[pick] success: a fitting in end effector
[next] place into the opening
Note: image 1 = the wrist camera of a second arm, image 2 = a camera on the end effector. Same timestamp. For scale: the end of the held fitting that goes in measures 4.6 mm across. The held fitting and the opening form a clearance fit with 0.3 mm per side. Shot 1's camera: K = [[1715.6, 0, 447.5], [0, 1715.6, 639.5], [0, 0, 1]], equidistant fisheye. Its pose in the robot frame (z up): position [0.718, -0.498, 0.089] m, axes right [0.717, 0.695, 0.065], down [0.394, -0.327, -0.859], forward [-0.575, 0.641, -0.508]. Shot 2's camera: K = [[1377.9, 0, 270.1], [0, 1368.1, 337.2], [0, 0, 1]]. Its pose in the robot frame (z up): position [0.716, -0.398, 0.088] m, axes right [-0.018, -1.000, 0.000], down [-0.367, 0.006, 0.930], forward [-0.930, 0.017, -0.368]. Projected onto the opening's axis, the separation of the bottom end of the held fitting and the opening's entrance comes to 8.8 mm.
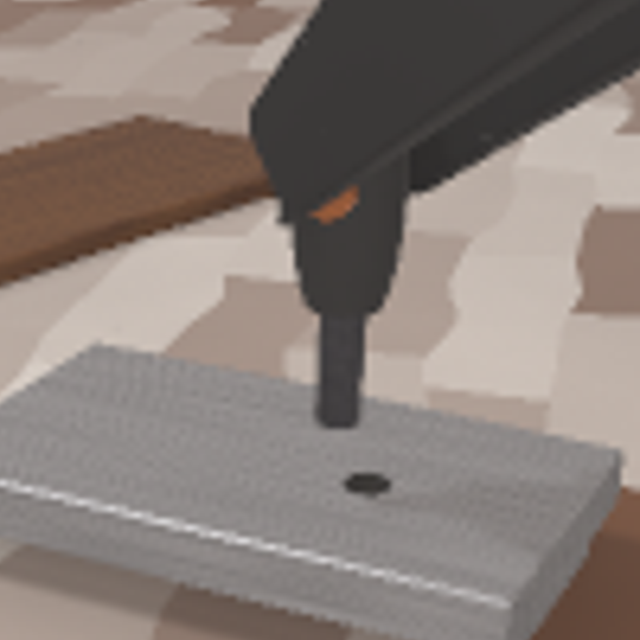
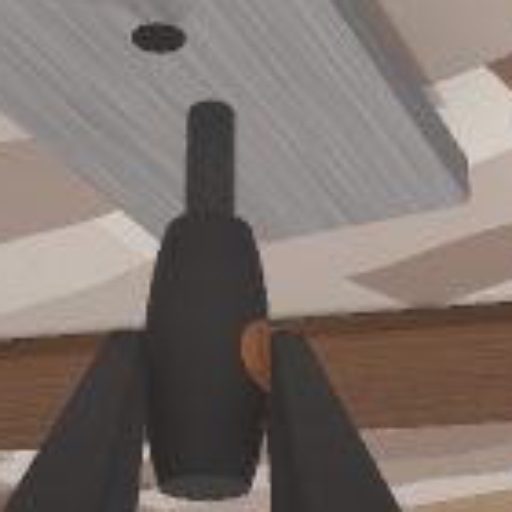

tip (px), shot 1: (337, 420)
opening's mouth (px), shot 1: (367, 483)
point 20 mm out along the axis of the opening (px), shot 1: (376, 301)
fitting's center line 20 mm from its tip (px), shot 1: (347, 229)
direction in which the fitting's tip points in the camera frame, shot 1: [-0.07, 0.85, 0.52]
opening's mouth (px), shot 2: (158, 38)
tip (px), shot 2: (211, 112)
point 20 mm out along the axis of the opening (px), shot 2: (151, 223)
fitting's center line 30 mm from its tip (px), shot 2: (205, 414)
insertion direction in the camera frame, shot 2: [0.00, -0.93, 0.37]
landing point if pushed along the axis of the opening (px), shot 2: (212, 33)
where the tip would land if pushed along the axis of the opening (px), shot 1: (334, 500)

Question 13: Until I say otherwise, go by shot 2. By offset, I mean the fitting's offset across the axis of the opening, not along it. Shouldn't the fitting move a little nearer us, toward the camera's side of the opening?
No

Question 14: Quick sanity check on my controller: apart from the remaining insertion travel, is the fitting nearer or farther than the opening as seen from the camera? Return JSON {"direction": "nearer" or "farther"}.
{"direction": "nearer"}

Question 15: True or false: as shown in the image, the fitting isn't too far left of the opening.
True

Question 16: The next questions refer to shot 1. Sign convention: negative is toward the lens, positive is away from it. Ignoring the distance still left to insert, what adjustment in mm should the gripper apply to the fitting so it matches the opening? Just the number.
4.2

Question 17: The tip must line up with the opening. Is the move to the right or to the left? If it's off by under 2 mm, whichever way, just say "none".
right

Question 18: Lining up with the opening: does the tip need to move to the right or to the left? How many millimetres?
right, 3.3 mm
